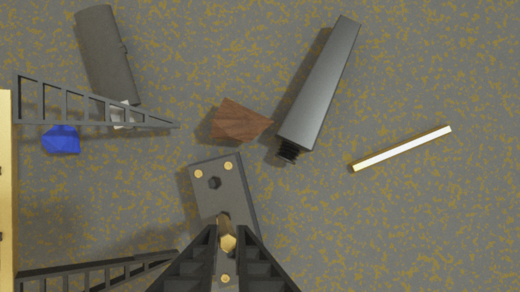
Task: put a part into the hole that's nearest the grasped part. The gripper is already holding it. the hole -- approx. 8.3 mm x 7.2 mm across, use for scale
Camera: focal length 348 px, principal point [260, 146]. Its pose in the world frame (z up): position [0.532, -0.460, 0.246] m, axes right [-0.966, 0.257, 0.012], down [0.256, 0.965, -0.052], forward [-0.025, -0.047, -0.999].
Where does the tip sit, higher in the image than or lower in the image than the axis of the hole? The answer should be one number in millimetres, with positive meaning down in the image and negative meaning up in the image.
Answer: 0
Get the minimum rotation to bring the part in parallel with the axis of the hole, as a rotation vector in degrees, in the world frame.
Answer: [0, 7, 0]
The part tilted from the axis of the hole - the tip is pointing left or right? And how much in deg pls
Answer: 7° left
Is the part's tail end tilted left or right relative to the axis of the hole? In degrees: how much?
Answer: 7° right
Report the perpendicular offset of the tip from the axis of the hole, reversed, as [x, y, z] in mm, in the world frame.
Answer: [0.1, 0.0, 0.0]
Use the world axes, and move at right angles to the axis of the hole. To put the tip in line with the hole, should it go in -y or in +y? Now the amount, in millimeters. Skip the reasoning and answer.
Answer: 0 mm
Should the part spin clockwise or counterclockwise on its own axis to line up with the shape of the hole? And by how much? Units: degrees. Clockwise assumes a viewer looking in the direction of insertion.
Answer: 17° counterclockwise
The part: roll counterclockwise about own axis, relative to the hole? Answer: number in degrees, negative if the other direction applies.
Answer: -17
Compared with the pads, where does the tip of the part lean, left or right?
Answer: Left
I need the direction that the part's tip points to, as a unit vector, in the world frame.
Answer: [0.13, 0.00, -0.99]
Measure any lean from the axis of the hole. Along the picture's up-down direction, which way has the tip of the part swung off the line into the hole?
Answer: Downward
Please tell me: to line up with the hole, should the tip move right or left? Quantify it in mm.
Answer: 0 mm
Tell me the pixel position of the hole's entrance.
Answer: [223, 217]
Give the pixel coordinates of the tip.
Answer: [222, 219]
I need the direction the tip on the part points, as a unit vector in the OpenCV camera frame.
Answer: [-0.14, 0.09, 0.99]
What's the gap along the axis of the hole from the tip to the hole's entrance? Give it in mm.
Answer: Can't tell exactly when looking along the axis: probably 0 to 15 mm. A side view would help.
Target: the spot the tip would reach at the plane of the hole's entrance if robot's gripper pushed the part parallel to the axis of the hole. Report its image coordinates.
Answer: [223, 217]
